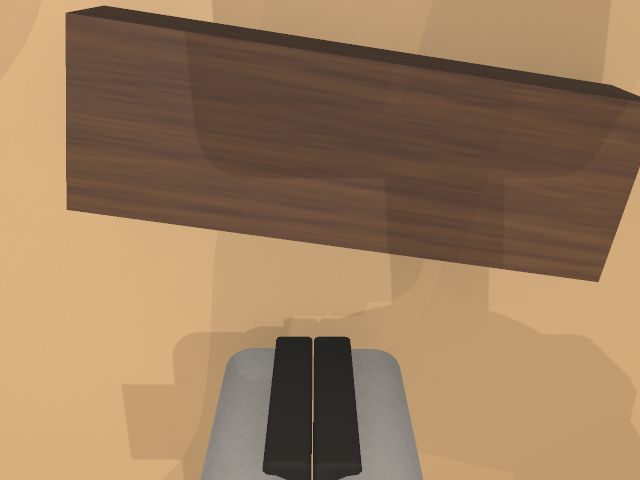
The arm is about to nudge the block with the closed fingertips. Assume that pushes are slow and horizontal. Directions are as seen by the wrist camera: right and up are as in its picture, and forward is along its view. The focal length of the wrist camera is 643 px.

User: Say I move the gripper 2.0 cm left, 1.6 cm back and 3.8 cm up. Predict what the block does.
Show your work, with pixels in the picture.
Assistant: The push goes from (313, 367) to (176, 134).
In the picture, it goes mostly up.
The center of mass is at (352, 144).
The push's line passes left of the center of mass.
Pushing up, left of the center of mass, turns it clockwise.
Answer: It slides, and turns clockwise by about 25° (seen from above).

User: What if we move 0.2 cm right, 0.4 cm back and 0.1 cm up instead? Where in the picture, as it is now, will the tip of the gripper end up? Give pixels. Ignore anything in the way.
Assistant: (323, 364)

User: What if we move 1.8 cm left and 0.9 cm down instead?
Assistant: (207, 420)

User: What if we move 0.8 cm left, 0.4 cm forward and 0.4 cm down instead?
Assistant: (267, 385)

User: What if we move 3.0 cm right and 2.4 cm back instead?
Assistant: (535, 403)

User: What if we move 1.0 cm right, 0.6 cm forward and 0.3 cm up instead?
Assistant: (366, 342)
